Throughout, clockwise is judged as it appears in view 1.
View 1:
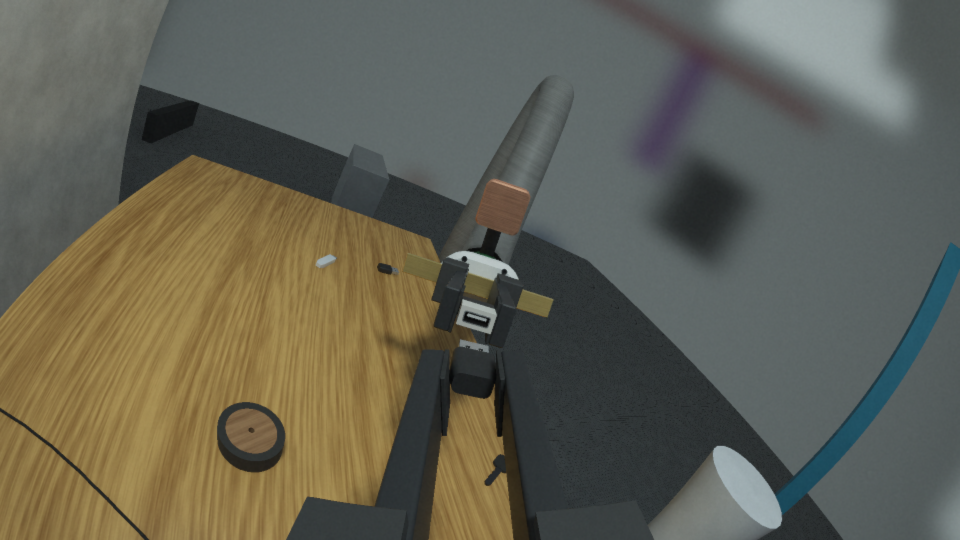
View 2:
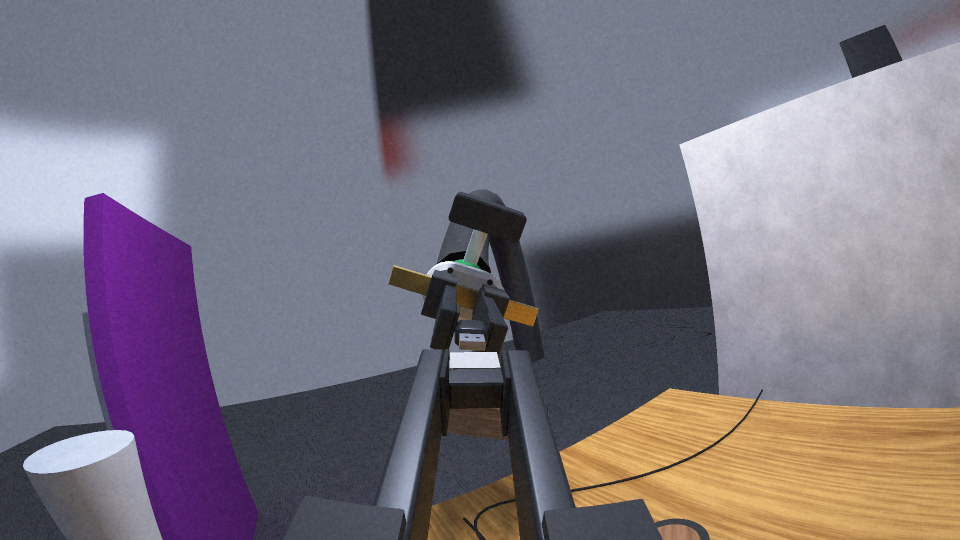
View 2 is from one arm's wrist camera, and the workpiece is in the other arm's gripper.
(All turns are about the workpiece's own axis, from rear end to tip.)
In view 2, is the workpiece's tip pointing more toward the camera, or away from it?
Toward
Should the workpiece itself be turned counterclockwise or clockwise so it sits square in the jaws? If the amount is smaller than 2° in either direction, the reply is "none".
Counterclockwise
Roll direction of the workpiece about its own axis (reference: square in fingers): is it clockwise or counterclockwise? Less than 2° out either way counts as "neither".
Clockwise
